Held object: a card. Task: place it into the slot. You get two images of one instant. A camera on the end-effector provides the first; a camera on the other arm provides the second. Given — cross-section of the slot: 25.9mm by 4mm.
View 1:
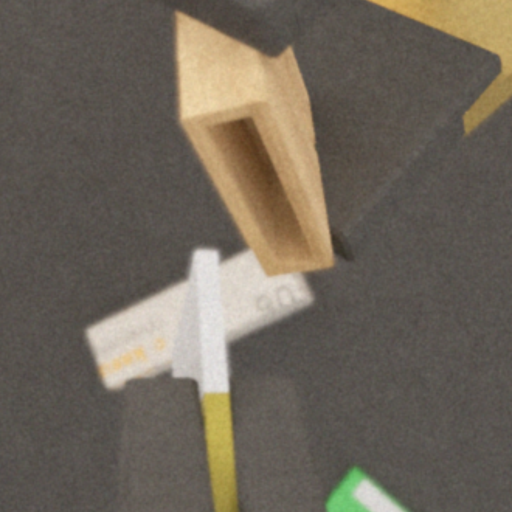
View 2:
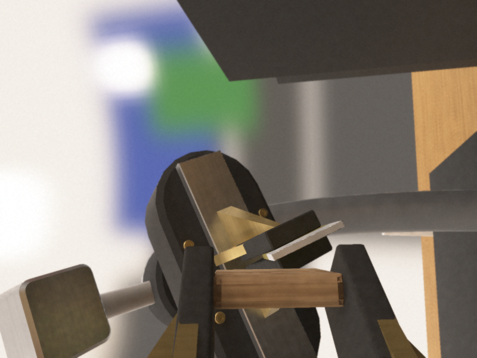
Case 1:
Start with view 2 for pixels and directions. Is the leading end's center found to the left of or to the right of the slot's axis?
right
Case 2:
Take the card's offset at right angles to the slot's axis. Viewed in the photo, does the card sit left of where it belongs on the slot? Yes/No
No
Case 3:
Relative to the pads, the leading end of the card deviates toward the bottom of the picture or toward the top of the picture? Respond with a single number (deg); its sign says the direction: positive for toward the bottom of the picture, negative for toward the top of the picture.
0
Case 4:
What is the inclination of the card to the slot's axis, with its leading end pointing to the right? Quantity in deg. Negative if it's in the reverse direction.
-1
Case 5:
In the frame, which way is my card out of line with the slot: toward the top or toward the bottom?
top
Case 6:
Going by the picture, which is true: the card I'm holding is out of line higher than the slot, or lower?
higher
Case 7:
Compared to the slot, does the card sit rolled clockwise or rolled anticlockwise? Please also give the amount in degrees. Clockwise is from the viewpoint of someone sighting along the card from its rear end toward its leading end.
24 degrees clockwise
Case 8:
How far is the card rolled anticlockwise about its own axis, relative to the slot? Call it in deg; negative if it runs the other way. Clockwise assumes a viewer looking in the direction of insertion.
-24
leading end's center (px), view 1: (192, 305)
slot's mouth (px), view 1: (266, 201)
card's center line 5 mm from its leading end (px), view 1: (194, 349)
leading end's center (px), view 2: (308, 240)
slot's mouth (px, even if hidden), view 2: (267, 282)
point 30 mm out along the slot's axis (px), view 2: (257, 274)
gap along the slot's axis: 2.4 mm
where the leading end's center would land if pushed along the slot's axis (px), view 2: (310, 240)
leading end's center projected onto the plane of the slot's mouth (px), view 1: (191, 285)
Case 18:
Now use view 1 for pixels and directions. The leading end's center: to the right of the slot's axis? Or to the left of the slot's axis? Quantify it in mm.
8.1 mm left
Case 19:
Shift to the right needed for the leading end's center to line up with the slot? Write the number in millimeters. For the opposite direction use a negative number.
+8.1
